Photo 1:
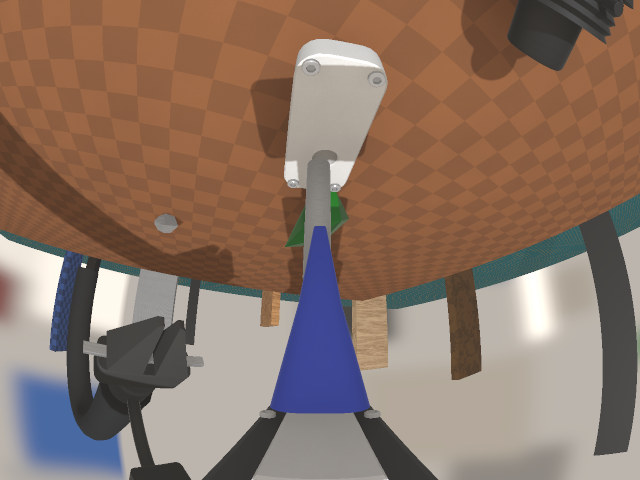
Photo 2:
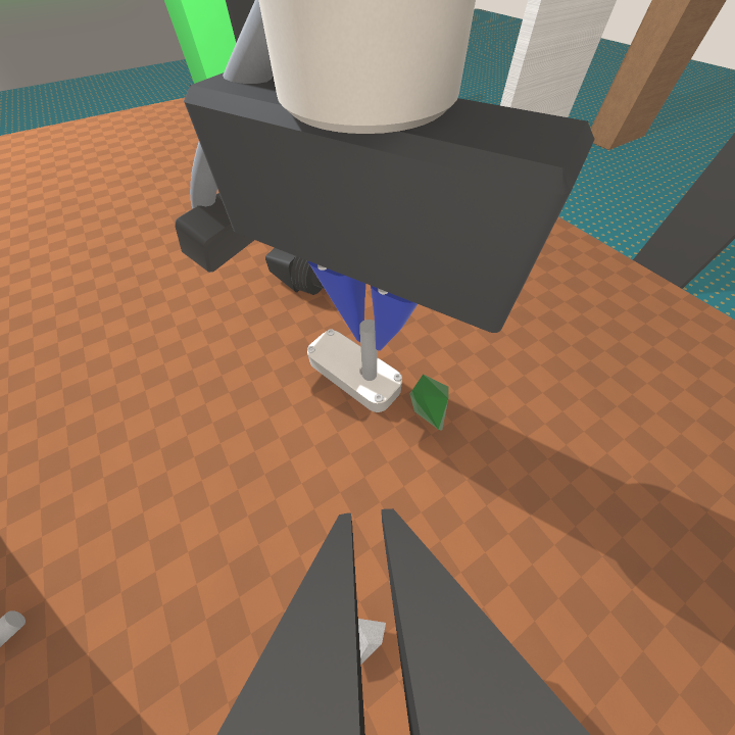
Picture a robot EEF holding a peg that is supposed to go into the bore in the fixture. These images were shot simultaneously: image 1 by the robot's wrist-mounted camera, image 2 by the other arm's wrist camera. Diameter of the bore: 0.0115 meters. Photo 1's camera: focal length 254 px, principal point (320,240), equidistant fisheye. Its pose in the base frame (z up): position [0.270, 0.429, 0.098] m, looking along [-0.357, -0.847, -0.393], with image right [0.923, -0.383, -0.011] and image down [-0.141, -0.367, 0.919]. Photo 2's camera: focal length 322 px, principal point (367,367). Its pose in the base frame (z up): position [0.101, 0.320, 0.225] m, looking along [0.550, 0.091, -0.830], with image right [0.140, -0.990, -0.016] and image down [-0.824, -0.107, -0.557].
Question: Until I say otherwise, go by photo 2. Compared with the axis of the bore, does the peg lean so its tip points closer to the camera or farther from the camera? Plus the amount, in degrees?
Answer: 0.0°

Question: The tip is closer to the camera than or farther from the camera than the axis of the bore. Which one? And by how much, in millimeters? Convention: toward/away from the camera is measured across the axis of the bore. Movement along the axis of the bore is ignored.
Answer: 5 mm closer

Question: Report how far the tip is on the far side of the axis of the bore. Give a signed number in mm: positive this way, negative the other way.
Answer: -5
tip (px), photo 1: (318,165)
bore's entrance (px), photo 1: (325,158)
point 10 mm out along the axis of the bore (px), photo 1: (325,174)
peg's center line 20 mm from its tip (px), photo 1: (318,200)
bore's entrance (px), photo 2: (367,370)
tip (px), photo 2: (369,374)
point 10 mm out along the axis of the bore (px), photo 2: (367,363)
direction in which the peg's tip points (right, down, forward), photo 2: [0.02, 0.56, 0.83]
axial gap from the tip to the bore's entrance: 1 mm
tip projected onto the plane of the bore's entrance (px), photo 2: (369,375)
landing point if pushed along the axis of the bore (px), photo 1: (318,163)
